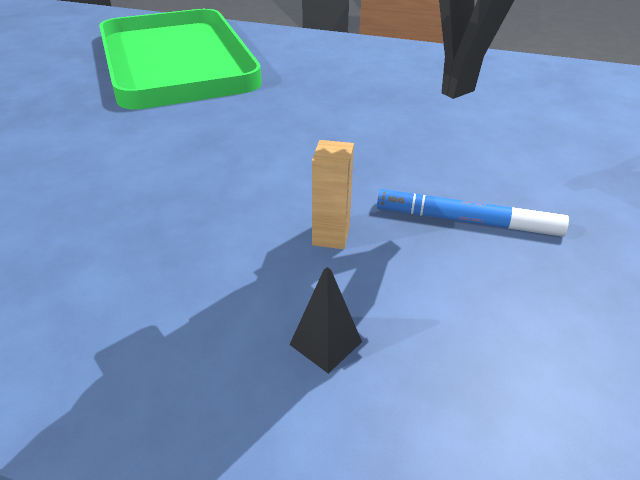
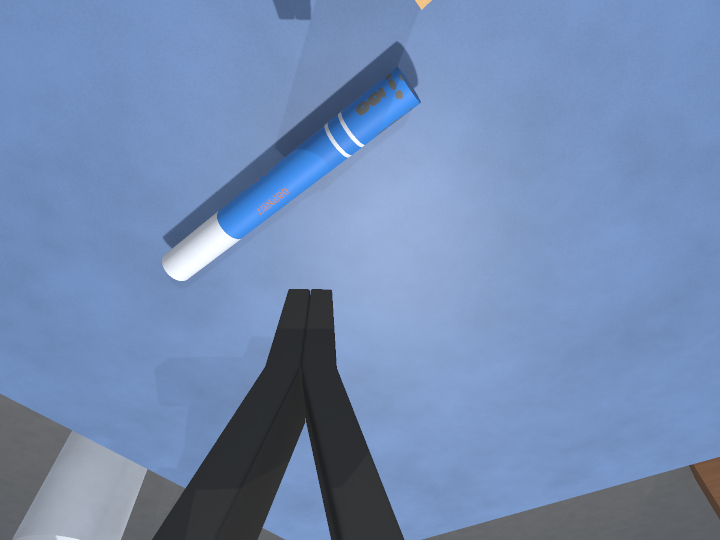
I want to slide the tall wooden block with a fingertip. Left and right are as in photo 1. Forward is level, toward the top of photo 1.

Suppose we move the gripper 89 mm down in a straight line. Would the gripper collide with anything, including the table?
Yes
